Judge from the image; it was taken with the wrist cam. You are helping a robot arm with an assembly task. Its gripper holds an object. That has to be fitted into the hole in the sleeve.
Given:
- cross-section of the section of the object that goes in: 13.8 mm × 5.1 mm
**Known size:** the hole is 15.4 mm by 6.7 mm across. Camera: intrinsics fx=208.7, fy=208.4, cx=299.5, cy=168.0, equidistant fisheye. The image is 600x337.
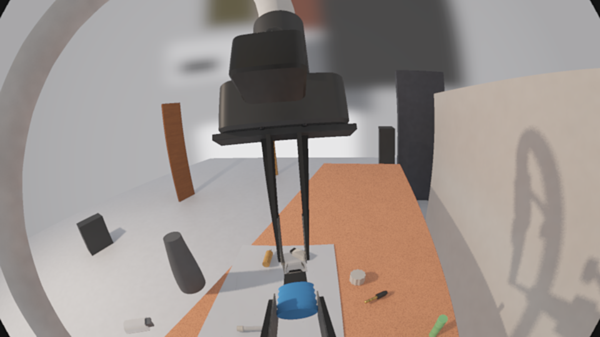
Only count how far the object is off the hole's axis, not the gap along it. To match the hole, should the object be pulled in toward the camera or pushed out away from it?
Pulled in
